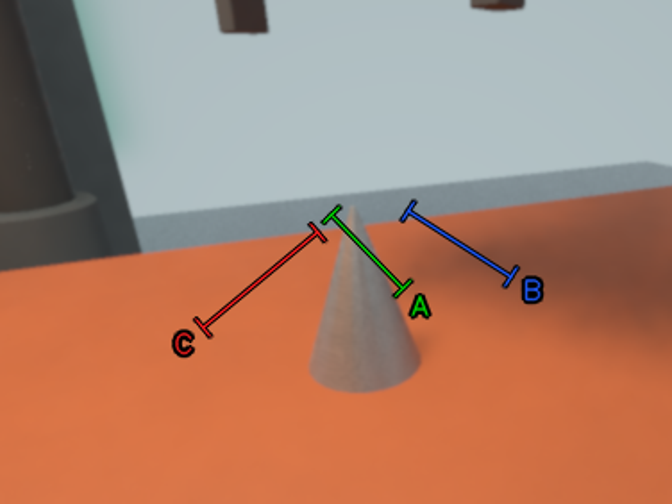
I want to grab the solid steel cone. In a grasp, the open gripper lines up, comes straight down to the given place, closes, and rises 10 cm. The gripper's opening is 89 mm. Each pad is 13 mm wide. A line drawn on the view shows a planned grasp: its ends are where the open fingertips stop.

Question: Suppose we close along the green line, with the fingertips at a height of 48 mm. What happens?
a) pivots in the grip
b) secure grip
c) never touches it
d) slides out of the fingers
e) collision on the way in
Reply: b
